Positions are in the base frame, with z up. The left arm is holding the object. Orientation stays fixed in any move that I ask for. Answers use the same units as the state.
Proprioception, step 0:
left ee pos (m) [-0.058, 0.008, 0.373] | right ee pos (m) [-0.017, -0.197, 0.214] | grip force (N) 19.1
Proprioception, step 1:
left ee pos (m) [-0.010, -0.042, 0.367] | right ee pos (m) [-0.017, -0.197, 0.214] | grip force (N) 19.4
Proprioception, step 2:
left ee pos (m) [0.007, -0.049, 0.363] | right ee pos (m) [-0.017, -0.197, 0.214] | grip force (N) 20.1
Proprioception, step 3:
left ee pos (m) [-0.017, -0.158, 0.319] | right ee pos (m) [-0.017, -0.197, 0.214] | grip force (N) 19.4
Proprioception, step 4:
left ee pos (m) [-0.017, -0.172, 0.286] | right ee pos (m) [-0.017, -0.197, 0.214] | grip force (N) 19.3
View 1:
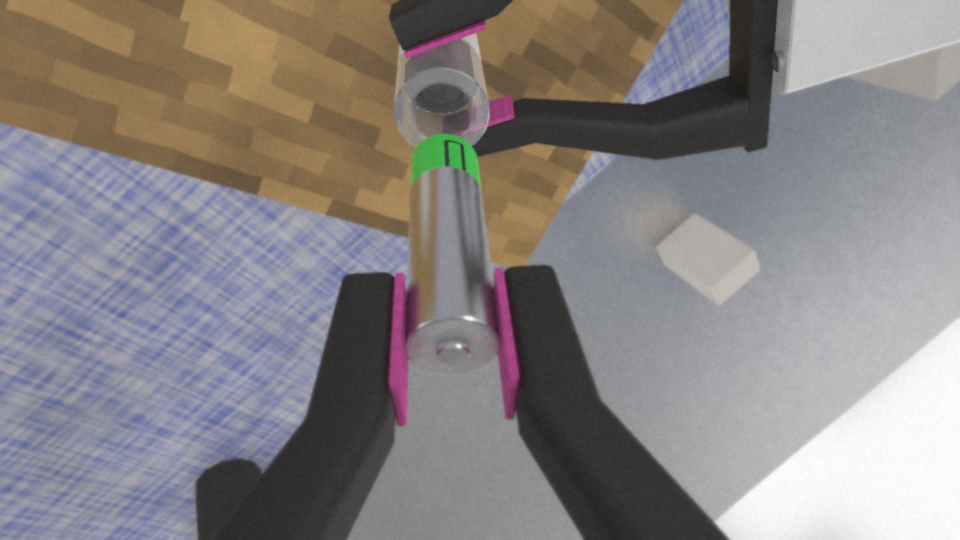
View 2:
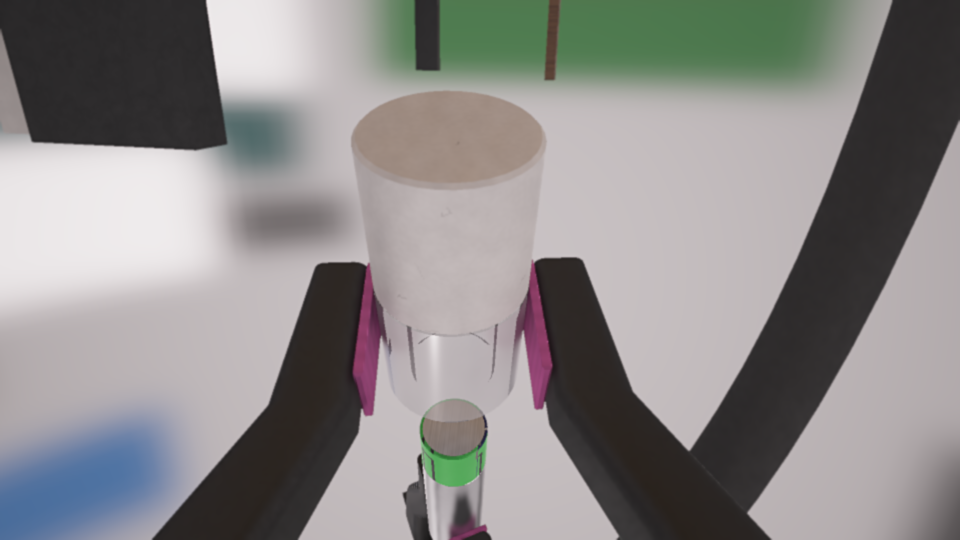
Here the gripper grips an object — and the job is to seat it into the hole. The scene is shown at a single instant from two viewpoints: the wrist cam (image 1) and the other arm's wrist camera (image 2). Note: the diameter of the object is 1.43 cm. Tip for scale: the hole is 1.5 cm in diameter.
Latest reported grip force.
19.3 N
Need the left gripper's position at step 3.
[-0.017, -0.158, 0.319]
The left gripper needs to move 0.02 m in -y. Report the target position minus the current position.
[0.000, -0.020, 0.000]
